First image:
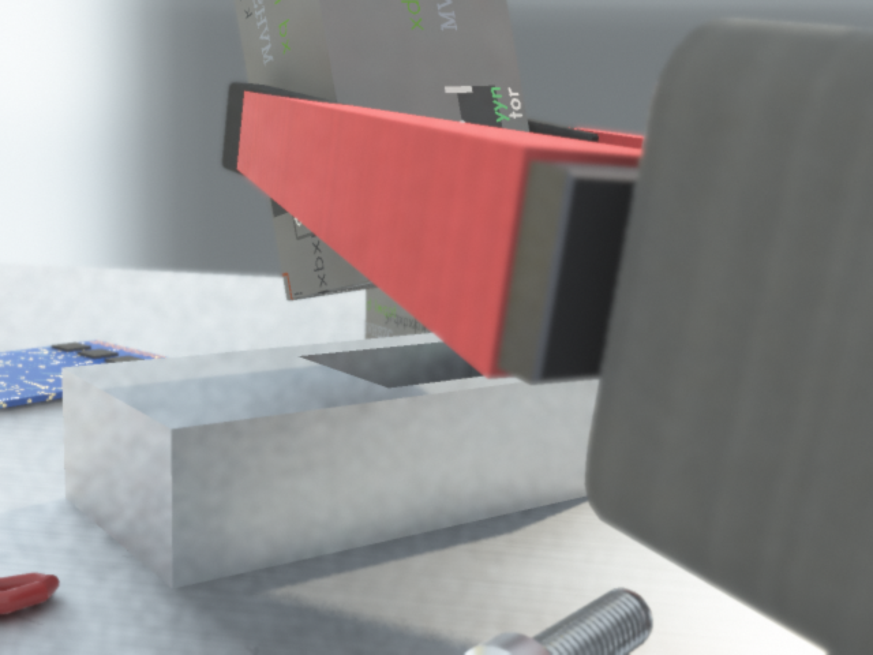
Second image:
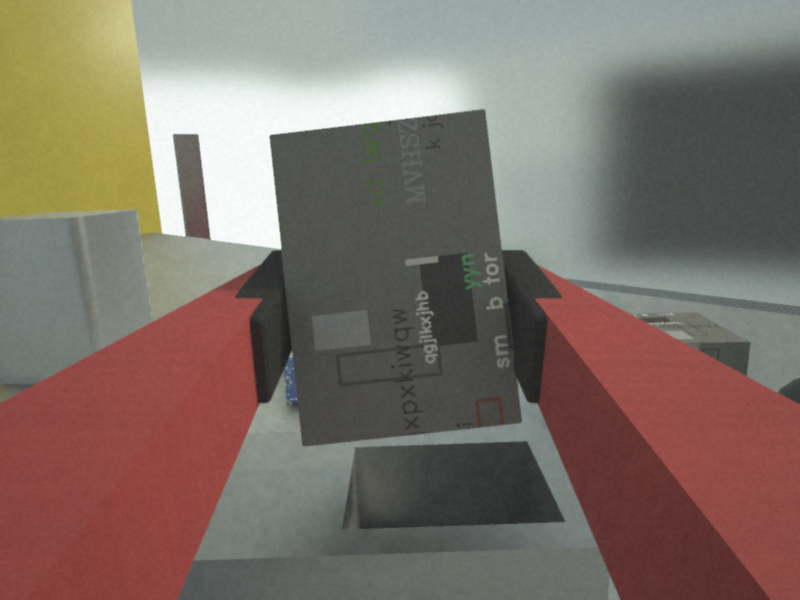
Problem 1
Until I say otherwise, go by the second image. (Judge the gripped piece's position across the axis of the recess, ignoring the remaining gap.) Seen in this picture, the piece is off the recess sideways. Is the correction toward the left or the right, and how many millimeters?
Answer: Toward the right, 7 mm
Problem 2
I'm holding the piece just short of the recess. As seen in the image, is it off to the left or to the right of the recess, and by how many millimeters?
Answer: To the left, 7 mm
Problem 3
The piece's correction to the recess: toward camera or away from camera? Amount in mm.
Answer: Away from camera, 4 mm.
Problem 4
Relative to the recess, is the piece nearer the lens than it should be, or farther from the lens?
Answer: Nearer
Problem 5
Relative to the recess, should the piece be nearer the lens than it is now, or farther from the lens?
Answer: Farther
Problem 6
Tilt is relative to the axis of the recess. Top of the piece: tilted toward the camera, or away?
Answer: Away
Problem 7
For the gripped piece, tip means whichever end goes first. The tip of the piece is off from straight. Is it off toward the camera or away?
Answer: toward
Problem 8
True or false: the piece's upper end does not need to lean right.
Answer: false
